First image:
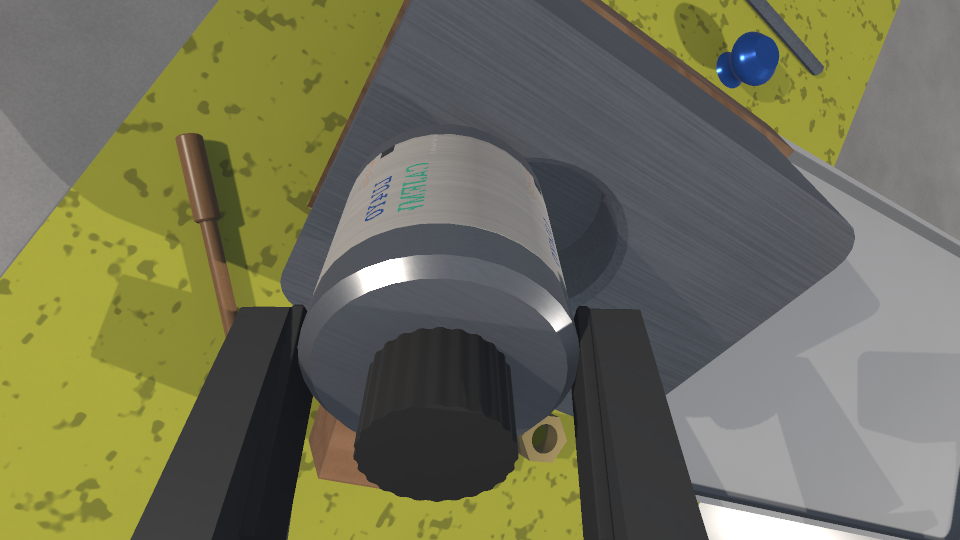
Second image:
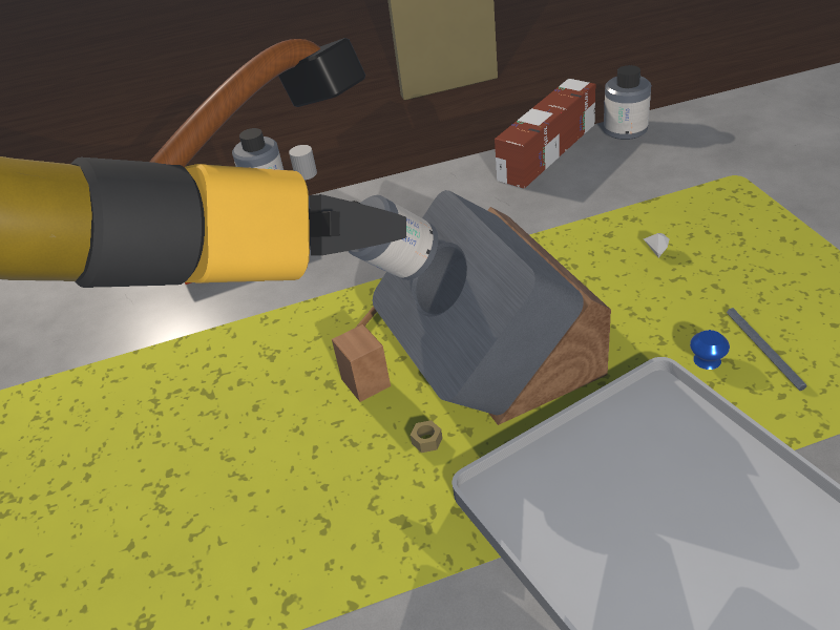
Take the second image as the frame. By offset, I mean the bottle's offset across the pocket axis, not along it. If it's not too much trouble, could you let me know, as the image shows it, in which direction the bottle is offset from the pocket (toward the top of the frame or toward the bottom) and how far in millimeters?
Toward the top of the frame, 10 mm

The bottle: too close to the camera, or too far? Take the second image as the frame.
Too far

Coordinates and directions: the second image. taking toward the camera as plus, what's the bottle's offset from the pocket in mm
-20 mm

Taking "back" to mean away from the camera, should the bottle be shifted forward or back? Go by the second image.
forward

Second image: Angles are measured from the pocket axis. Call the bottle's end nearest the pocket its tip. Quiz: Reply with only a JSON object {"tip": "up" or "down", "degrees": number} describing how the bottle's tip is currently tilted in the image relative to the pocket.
{"tip": "down", "degrees": 3}

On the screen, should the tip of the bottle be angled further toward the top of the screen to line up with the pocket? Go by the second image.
Yes
